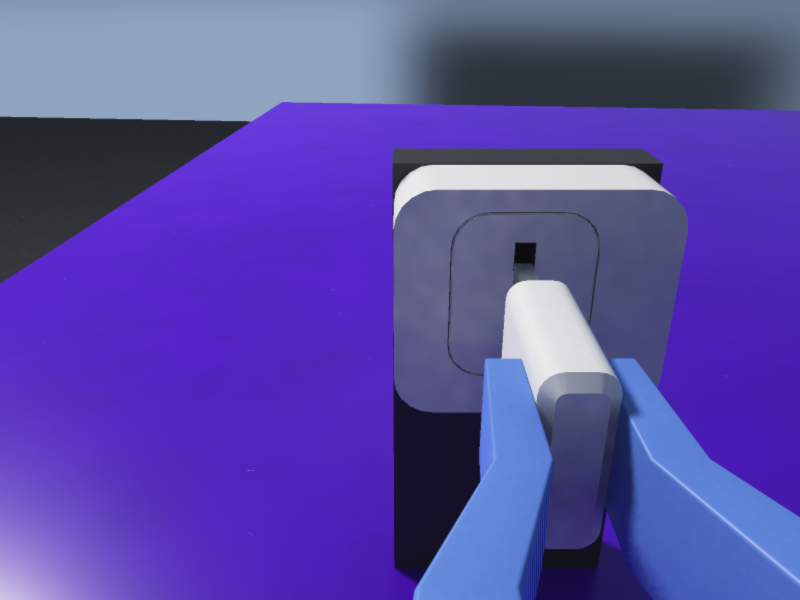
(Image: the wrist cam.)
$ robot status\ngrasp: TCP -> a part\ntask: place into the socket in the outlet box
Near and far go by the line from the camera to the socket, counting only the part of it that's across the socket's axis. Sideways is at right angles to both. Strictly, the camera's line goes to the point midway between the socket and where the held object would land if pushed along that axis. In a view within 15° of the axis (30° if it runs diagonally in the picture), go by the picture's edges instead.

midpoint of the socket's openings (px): [521, 298]
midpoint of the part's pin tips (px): [518, 316]
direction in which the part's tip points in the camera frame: [0.00, -0.42, 0.91]
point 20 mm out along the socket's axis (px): [535, 337]
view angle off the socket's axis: 27°
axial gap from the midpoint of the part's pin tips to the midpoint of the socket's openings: 4.2 mm
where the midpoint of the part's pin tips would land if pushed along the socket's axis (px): [515, 309]
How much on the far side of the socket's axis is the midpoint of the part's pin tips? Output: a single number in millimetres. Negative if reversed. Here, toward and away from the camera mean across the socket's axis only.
2.2
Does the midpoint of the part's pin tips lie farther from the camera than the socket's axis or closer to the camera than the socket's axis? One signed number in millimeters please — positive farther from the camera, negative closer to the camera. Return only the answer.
2.2
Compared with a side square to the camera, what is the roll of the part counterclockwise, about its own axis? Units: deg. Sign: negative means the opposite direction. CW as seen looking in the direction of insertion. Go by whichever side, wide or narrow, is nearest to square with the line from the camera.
-21
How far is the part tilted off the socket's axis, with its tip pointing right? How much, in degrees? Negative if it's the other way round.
0
